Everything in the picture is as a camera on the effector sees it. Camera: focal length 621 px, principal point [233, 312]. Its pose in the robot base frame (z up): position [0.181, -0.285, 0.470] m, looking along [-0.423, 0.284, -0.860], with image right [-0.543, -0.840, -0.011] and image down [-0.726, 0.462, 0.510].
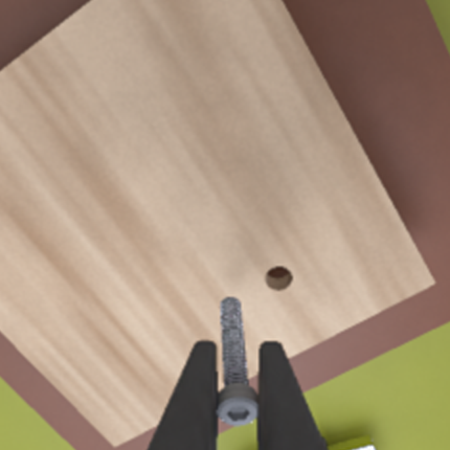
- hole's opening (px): [278, 278]
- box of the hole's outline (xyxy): [265, 266, 292, 290]
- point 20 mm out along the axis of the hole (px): [285, 336]
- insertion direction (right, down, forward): [0.01, -0.51, 0.86]
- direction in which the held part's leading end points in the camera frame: [-0.05, -0.63, 0.78]
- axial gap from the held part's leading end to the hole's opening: 6 mm
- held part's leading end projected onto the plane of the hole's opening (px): [230, 287]
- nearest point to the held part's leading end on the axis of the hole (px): [280, 294]

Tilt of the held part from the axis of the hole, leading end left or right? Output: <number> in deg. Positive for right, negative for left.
-3

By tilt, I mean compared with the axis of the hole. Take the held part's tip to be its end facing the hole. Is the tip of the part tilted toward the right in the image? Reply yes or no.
no

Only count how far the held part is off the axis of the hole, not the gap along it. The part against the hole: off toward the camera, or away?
away

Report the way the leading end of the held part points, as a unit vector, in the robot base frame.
[0.15, -0.03, -0.99]

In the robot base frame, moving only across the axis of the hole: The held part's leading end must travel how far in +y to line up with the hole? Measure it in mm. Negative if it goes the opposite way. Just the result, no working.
-9

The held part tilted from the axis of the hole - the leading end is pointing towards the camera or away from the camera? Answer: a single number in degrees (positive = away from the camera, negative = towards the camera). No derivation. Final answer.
-8

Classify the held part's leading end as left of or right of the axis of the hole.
left

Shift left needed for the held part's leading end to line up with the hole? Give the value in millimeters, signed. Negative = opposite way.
-9

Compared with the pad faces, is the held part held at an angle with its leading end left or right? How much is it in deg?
left, 3°

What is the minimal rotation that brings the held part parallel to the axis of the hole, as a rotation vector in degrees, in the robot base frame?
[2, 9, 0]

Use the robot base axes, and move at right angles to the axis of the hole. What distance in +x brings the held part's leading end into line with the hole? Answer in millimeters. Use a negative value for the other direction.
-3
